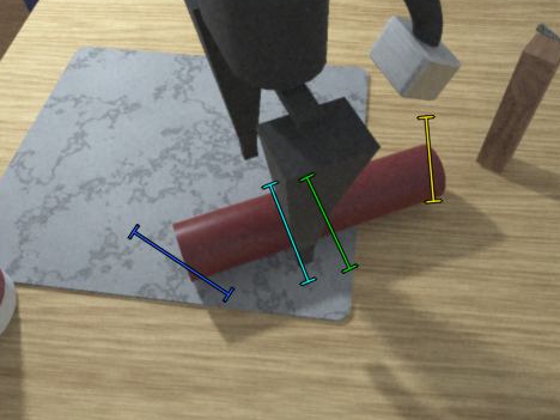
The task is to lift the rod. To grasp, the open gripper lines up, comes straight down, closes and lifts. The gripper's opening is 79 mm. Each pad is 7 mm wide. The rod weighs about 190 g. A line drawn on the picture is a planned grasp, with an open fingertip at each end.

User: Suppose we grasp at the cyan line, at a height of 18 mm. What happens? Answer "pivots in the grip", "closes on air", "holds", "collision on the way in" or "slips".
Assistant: holds
